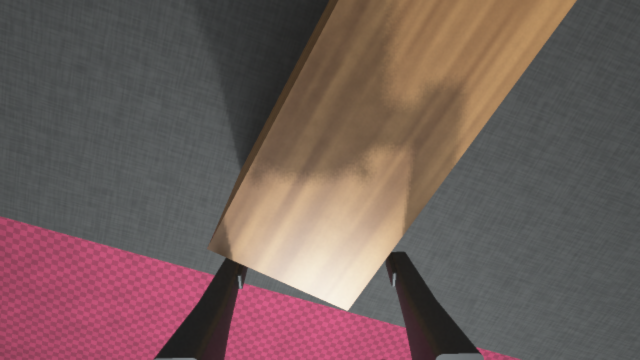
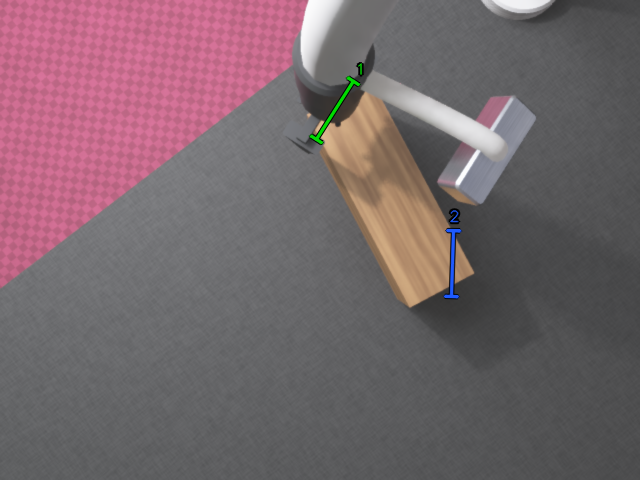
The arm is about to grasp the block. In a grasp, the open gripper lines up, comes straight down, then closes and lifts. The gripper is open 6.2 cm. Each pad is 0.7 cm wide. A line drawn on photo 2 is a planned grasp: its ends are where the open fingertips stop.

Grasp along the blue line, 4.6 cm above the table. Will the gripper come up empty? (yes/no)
yes

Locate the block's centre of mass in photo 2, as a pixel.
[385, 197]
